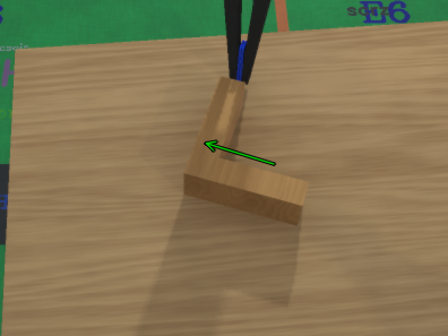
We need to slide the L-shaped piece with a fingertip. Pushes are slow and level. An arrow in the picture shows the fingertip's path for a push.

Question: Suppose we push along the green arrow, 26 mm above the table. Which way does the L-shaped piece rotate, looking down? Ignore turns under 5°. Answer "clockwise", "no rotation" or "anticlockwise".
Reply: no rotation
